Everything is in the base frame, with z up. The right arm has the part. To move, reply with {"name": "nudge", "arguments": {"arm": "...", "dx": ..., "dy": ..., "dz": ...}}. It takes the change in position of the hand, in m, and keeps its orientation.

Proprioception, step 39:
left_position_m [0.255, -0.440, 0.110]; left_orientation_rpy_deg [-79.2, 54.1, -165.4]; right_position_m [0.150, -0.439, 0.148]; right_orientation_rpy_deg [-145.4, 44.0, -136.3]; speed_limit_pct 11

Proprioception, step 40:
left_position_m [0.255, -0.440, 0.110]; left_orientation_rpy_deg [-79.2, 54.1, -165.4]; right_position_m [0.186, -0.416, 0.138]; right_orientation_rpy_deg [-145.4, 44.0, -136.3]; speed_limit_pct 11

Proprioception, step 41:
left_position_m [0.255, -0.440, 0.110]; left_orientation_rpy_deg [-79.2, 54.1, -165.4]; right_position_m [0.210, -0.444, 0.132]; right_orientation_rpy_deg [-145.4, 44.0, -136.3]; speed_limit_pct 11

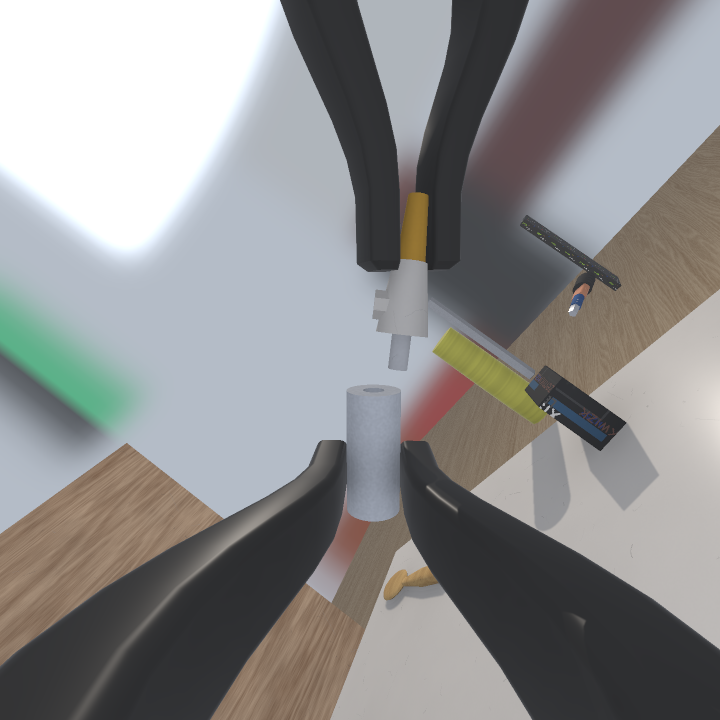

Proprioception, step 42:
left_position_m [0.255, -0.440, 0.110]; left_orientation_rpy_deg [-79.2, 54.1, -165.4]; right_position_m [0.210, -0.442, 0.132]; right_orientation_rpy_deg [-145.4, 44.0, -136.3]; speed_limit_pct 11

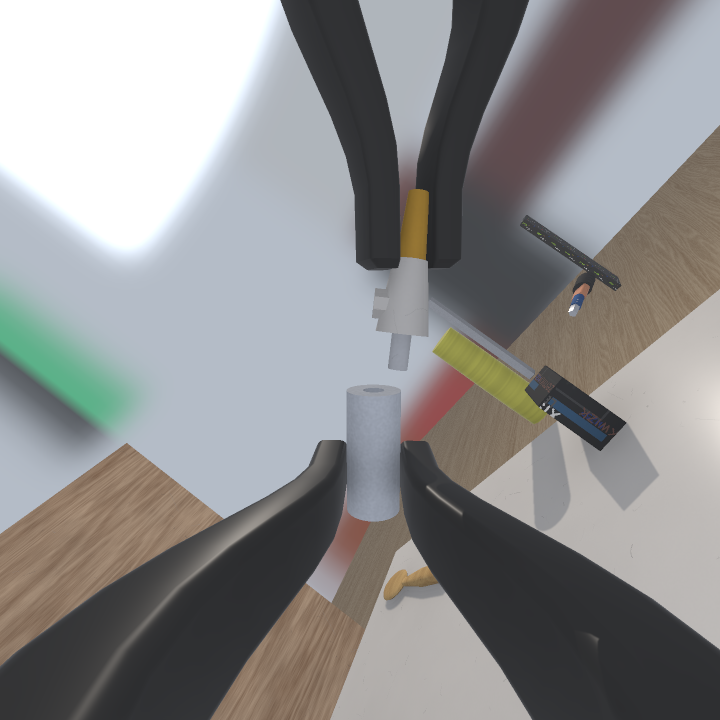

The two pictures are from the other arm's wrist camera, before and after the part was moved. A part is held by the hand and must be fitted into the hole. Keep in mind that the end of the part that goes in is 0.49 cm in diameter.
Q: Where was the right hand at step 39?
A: [0.150, -0.439, 0.148]
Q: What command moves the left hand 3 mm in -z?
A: {"name": "nudge", "arguments": {"arm": "left", "dx": 0.000, "dy": 0.000, "dz": -0.003}}
